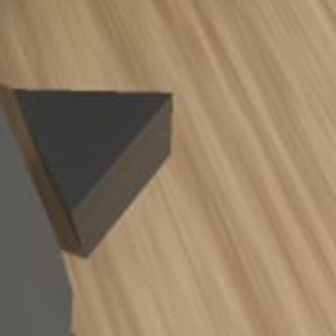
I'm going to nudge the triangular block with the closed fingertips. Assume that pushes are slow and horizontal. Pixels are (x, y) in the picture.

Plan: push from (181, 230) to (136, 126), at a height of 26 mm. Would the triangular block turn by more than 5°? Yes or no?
Yes
